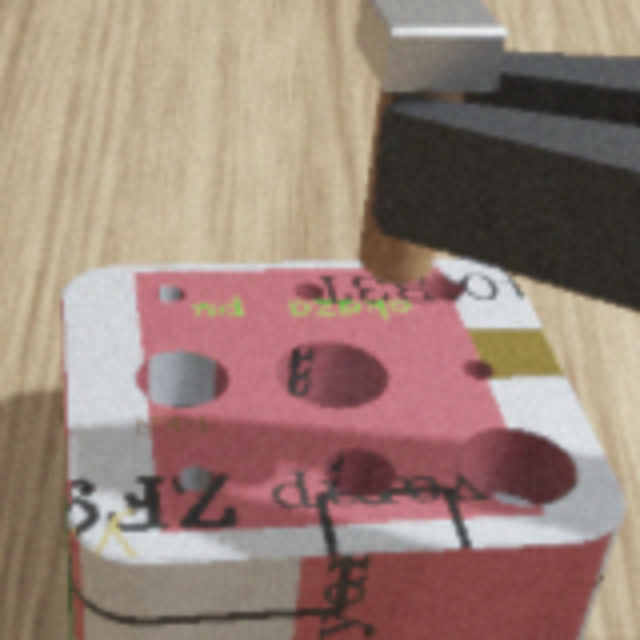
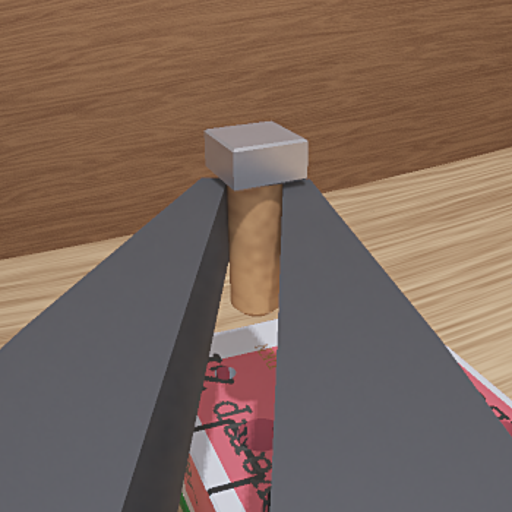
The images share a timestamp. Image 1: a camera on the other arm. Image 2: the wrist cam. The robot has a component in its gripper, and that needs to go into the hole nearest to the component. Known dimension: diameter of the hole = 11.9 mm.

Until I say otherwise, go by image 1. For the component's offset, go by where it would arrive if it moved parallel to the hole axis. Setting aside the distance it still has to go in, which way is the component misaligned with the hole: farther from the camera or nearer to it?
Nearer
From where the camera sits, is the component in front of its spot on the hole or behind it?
in front
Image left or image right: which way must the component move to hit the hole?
Image left
